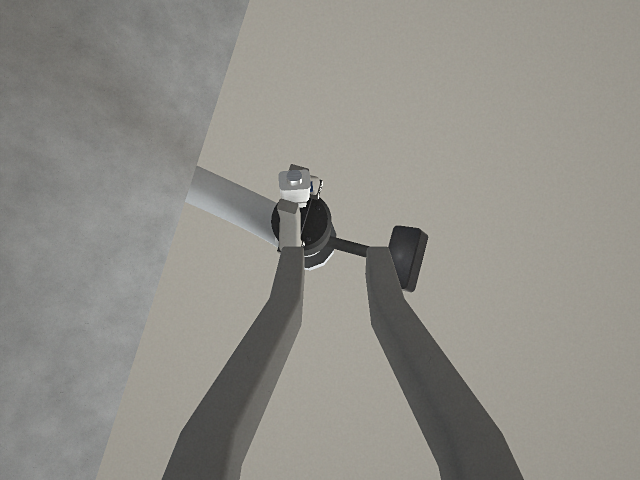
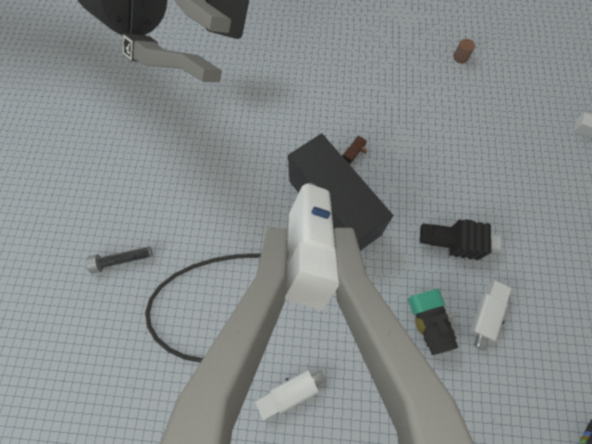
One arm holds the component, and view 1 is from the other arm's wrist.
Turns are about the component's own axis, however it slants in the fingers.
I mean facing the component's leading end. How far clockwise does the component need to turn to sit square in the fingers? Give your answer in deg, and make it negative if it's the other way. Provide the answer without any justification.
22
